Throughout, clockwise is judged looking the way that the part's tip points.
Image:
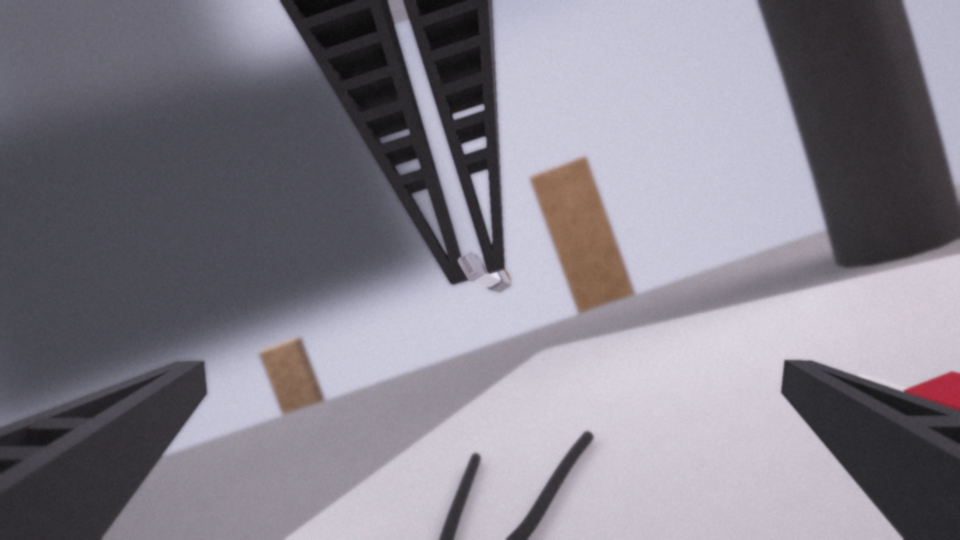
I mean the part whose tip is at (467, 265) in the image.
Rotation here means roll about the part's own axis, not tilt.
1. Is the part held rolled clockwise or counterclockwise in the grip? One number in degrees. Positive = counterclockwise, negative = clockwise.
-12.9
